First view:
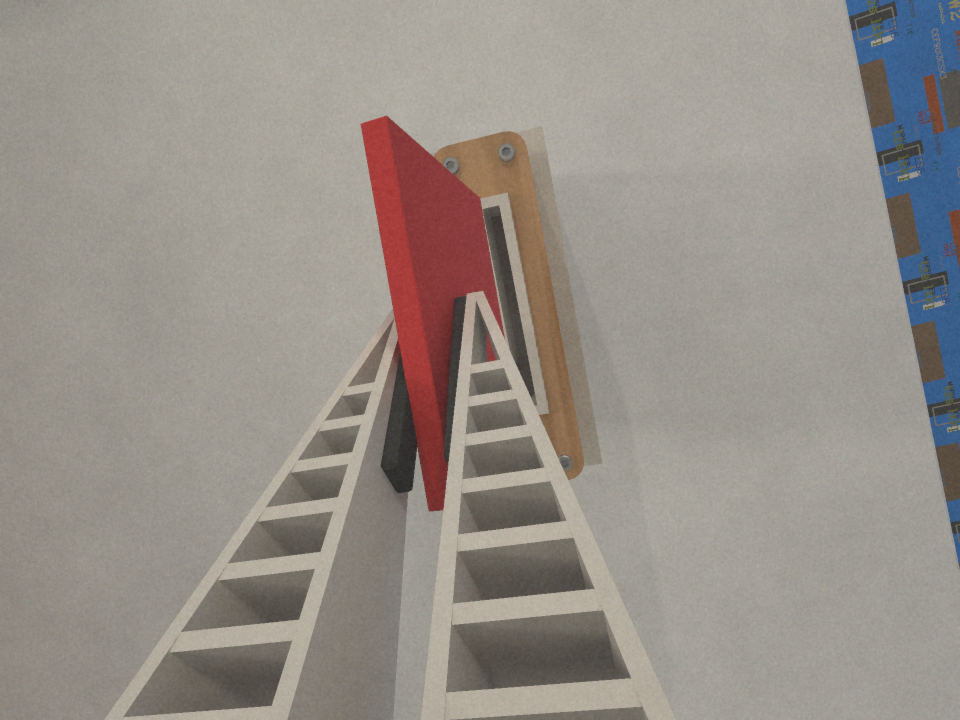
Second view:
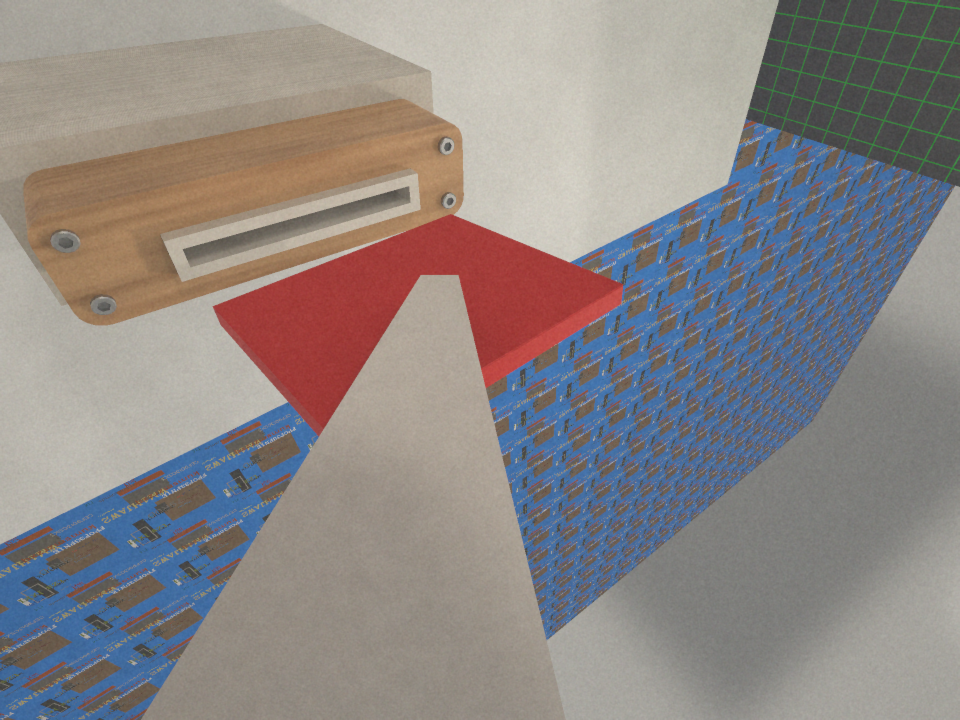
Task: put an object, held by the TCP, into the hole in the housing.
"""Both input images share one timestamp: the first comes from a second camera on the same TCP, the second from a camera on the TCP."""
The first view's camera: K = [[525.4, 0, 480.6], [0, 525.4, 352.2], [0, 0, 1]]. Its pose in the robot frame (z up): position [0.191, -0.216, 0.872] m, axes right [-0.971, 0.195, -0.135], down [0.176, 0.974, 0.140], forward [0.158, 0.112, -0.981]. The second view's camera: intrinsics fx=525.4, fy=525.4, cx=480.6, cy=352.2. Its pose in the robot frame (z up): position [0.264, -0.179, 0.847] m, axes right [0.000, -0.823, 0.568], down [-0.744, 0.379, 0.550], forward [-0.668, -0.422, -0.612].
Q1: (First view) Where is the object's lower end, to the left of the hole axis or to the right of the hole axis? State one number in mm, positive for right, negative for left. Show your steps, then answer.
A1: Leading end at (492, 319), hole at (510, 309)
Gap along the axis ≈ 24.6 mm
Pushed straight in, it lands at (503, 312)
Its miss has a component of 7.2 px left
Scale that way ≈ 3.7 px/mm
Offset = 7.2 / 3.7 = 1.9 mm
=> -1.9

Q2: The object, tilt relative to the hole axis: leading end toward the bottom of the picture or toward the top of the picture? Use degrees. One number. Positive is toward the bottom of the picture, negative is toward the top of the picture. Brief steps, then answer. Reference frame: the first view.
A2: Leading end at (492, 319)
30 mm back along its center line: (450, 317)
If it were straight, that would be at (472, 333)
The difference has a component of 15.5 px toward the top of the picture
At about 5.92 px/mm, that's 15.5 / 5.92 = 2.6 mm
Its tail end leans asin(2.6 / 30) = 5° that way, so its leading end points toward the bottom of the picture
=> 5

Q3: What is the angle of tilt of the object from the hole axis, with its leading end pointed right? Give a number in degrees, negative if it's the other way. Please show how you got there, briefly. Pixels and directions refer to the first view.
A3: Leading end at (492, 319)
30 mm back along its center line: (450, 317)
If it were straight, that would be at (472, 333)
The difference has a component of 23.1 px left
At about 5.85 px/mm, that's 23.1 / 5.85 = 3.9 mm
Its tail end leans asin(3.9 / 30) = 7° that way, so its leading end points right
=> 7

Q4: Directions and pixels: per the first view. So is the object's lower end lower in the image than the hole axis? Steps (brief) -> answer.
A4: Leading end at (492, 319), hole at (510, 309)
Gap along the axis ≈ 24.6 mm
Pushed straight in, it lands at (503, 312)
Its miss has a component of 3.3 px toward the bottom of the picture
Scale that way ≈ 3.71 px/mm
Offset = 3.3 / 3.71 = 0.9 mm
=> yes

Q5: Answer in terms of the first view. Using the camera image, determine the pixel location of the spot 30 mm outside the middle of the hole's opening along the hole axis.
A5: (499, 317)

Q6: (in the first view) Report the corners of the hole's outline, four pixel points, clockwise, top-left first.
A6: (482, 209), (499, 205), (537, 405), (520, 407)

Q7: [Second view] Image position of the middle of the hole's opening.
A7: (308, 223)

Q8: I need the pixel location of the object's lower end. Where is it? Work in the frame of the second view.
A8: (348, 262)

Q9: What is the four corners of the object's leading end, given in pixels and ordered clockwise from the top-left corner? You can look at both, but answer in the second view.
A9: (211, 305), (450, 213), (452, 230), (220, 324)

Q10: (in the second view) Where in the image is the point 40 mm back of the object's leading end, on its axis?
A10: (473, 341)

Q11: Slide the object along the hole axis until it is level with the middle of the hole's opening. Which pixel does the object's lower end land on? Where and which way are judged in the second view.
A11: (304, 216)

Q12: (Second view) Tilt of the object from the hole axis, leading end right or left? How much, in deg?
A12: left, 6°

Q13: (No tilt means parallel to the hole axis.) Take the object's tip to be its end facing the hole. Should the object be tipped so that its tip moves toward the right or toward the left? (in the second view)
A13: Its tip should move toward the right.
